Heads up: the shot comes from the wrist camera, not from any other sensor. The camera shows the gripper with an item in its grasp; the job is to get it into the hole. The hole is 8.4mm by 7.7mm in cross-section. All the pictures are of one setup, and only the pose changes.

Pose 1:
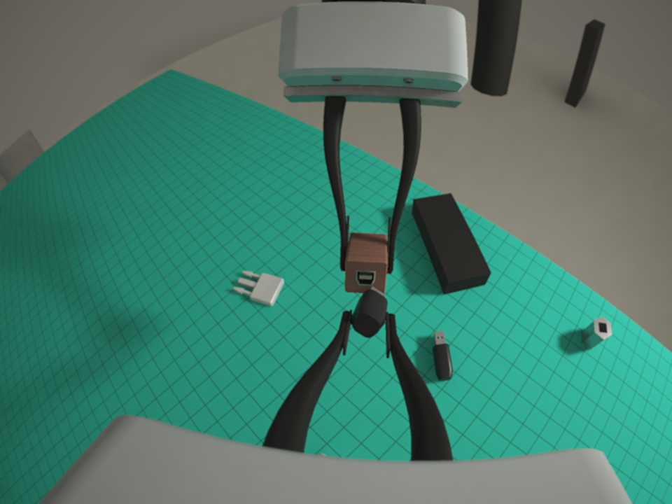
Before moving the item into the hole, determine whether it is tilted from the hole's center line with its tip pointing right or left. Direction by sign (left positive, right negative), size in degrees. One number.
-5

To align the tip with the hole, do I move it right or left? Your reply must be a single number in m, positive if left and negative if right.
0.005

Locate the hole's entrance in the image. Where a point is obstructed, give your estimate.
(365, 278)

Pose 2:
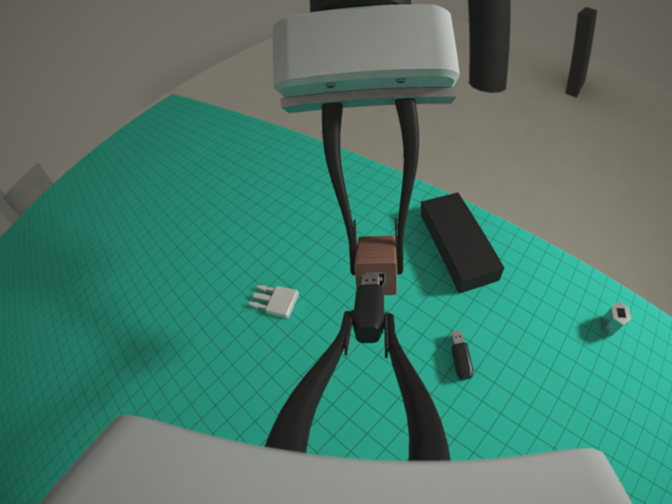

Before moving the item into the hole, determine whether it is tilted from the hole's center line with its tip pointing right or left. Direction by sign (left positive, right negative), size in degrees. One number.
0

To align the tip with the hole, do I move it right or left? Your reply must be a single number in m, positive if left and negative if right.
-0.003

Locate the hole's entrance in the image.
(376, 280)

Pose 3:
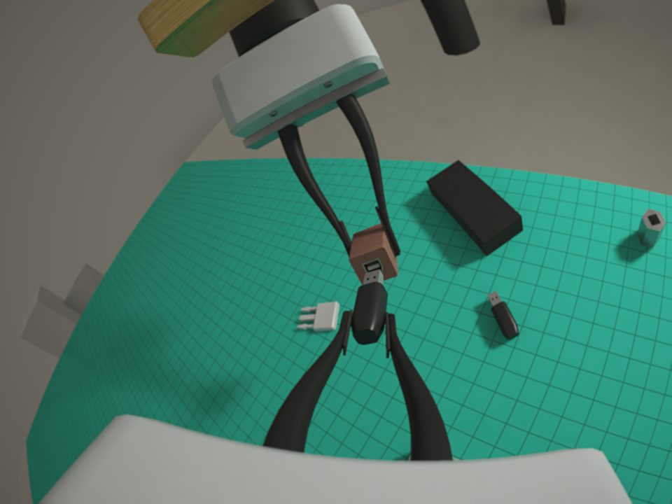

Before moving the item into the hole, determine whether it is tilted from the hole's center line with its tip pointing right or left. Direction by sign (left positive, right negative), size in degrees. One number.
-4

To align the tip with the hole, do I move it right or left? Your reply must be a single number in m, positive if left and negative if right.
0.001

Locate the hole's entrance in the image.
(373, 267)
